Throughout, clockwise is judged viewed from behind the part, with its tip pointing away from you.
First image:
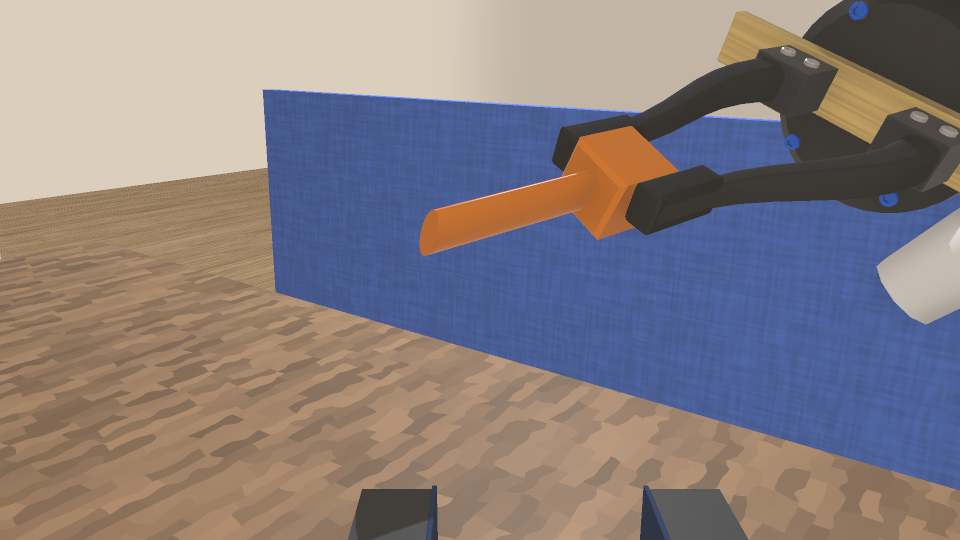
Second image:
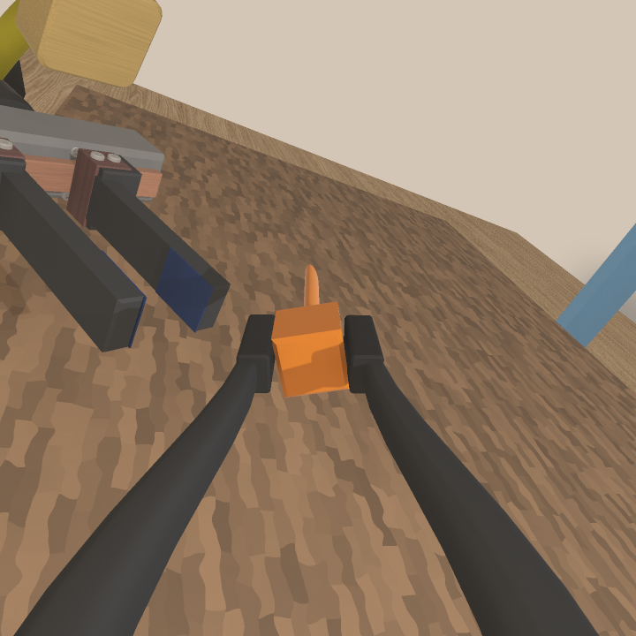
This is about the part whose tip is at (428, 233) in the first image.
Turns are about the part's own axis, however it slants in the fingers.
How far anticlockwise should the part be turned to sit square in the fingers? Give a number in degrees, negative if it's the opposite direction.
-10
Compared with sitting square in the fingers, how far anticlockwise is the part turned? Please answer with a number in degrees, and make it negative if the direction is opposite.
+10
